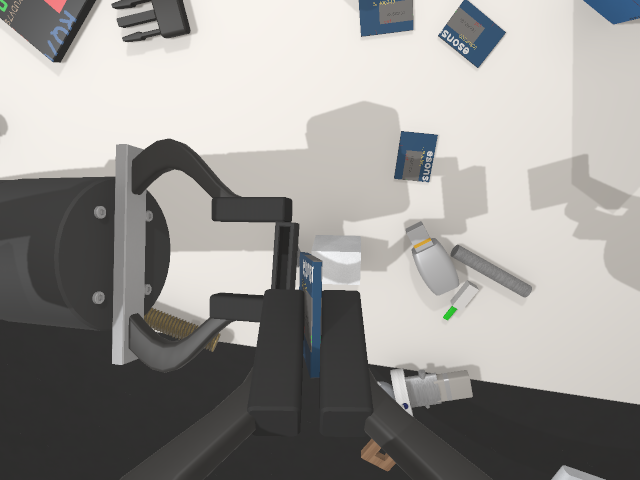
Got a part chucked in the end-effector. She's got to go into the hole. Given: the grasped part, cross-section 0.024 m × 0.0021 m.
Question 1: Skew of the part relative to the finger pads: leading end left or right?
left
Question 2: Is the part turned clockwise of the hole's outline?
No.
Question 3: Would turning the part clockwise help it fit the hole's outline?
Yes.
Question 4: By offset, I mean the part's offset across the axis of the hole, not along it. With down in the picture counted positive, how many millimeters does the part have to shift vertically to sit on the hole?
-7 mm
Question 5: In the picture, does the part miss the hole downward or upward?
It misses downward in the picture.
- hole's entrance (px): [282, 264]
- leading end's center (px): [302, 295]
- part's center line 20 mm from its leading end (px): [310, 308]
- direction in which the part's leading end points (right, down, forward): [-0.13, -0.03, 0.99]
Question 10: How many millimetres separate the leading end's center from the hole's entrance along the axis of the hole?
Hard to tell when looking along the axis: about 16 to 31 mm. A side view would help.
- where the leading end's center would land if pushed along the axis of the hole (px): [306, 284]
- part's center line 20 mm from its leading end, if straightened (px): [298, 308]
